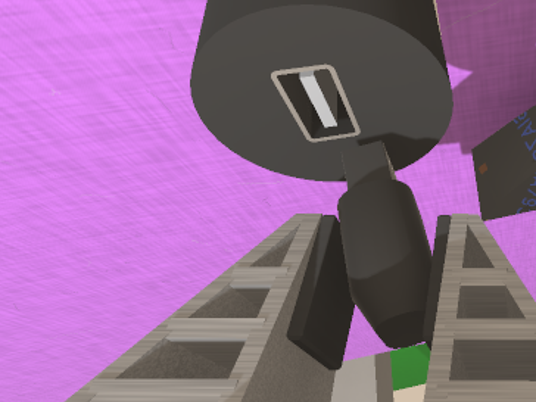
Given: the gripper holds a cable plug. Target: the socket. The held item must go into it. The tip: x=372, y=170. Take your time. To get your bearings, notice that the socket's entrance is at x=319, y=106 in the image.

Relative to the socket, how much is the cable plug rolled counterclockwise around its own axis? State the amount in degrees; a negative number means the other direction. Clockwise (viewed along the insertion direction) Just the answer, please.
1

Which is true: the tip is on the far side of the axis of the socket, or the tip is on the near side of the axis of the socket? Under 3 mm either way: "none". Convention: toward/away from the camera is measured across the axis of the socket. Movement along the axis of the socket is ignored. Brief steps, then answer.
Tip at x=372, y=170, socket at x=319, y=106
Gap along the axis ≈ 4.0 mm
Pushed straight in, it lands at x=371, y=155
Its miss has a component of 47.6 px to the far side
Scale that way ≈ 3.48 px/mm
Offset = 47.6 / 3.48 = 13.7 mm
=> Far side

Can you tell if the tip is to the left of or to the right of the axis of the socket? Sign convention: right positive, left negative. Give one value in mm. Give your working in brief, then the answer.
Tip at x=372, y=170, socket at x=319, y=106
Gap along the axis ≈ 4.0 mm
Pushed straight in, it lands at x=371, y=155
Its miss has a component of 50.1 px right
Scale that way ≈ 5.48 px/mm
Offset = 50.1 / 5.48 = 9.1 mm
=> 9.1

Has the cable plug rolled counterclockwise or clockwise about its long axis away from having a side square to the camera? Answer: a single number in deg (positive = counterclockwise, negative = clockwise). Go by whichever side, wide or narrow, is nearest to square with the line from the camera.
8

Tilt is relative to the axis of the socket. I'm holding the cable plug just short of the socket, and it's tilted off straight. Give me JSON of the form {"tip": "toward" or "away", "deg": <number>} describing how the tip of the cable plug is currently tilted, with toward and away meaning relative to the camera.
{"tip": "away", "deg": 5}

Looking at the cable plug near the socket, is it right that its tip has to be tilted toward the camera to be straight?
Yes

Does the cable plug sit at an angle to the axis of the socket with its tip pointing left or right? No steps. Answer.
Left

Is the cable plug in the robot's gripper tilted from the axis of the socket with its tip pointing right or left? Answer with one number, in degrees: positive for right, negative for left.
-6

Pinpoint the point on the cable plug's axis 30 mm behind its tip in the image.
x=401, y=299

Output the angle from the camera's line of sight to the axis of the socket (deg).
45 degrees

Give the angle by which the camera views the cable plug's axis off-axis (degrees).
48 degrees

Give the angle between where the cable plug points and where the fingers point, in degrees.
20 degrees

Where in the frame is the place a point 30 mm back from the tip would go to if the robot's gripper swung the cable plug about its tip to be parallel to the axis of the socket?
x=382, y=309

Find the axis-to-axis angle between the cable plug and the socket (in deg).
8 degrees
